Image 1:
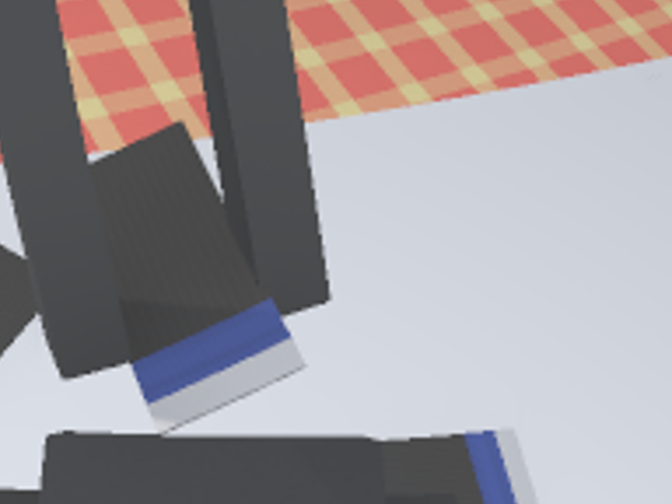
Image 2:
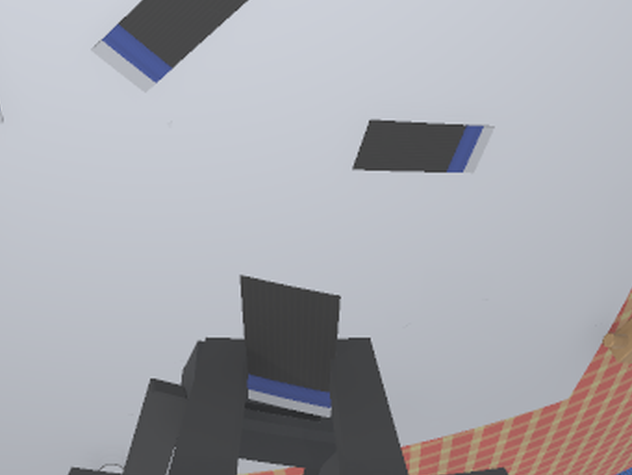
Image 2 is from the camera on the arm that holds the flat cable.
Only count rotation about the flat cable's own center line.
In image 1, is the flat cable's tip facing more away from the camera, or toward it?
Toward

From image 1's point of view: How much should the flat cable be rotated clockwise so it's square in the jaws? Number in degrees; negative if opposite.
16
